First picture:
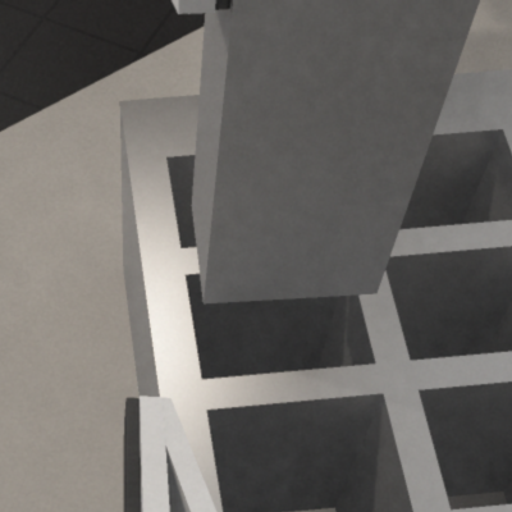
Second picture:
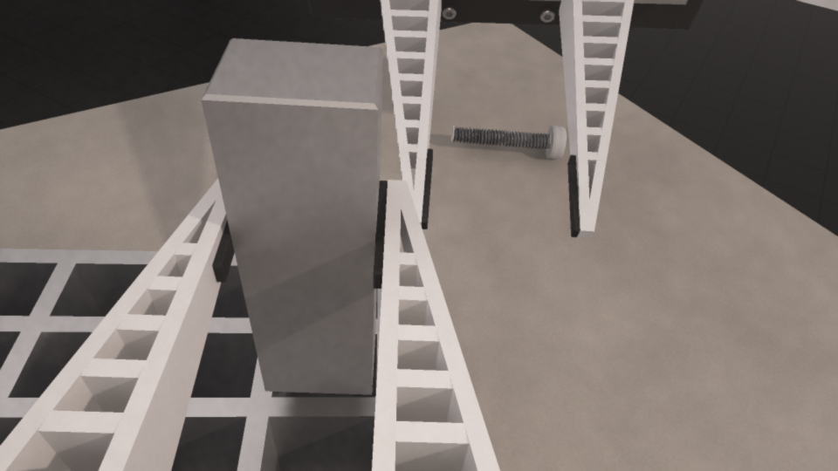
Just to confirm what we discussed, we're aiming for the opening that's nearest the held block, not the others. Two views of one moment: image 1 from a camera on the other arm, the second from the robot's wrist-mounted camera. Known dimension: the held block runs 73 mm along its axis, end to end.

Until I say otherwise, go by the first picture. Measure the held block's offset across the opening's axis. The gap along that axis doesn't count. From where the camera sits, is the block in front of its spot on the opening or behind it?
behind
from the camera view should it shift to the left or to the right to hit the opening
to the right
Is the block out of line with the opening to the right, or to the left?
left
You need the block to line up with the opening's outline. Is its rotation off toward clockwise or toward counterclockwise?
It's off toward clockwise.
